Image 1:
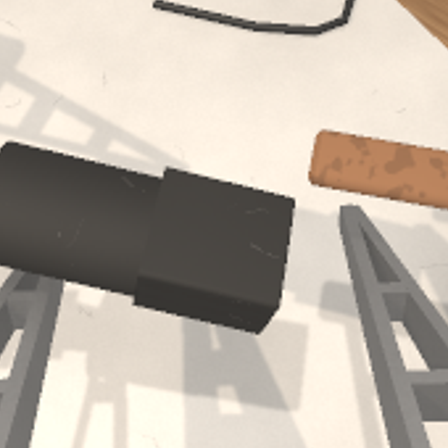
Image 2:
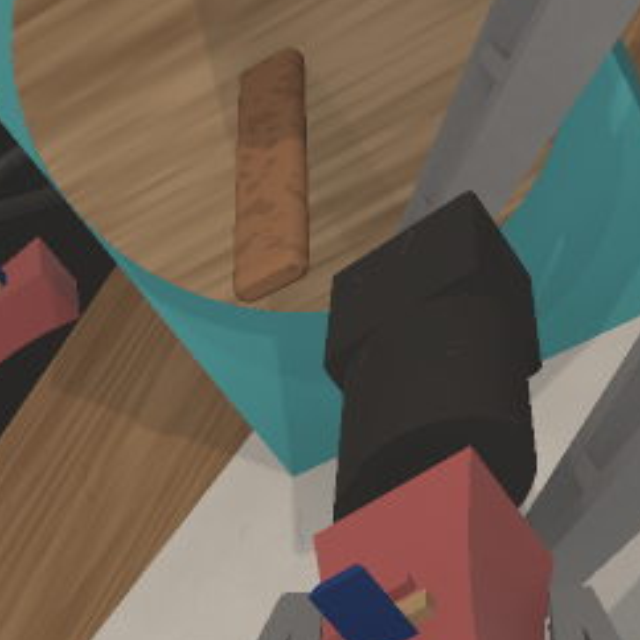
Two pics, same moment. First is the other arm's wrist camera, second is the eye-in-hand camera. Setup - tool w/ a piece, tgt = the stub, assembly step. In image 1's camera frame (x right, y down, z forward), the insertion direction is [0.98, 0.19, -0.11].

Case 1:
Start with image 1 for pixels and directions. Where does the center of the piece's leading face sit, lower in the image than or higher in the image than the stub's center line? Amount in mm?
20.1 mm lower
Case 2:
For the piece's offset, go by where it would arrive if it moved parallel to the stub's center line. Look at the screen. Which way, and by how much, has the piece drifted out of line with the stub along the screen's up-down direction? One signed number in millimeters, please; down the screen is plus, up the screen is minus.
+20.1 mm
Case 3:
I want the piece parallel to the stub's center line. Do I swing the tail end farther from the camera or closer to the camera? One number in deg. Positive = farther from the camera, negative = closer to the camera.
10
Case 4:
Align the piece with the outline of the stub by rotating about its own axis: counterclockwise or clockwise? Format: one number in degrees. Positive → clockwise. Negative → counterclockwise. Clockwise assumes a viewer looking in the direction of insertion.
5
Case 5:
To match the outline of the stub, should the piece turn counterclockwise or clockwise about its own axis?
Clockwise
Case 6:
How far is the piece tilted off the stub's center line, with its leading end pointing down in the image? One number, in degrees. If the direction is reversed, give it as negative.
3
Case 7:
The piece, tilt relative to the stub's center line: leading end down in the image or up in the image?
Down
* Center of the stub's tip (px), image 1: (311, 156)
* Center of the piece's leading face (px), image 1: (277, 267)
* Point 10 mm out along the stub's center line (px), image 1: (255, 145)
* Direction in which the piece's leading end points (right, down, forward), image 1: [0.97, 0.23, 0.07]
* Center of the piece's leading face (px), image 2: (431, 279)
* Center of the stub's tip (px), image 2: (271, 282)
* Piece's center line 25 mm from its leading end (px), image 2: (432, 373)
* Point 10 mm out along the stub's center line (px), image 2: (271, 329)
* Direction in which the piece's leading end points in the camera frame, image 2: [-0.01, -0.61, 0.79]
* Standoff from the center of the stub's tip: 2.1 mm
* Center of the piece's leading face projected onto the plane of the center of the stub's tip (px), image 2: (430, 269)
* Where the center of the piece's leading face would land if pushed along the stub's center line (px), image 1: (289, 269)
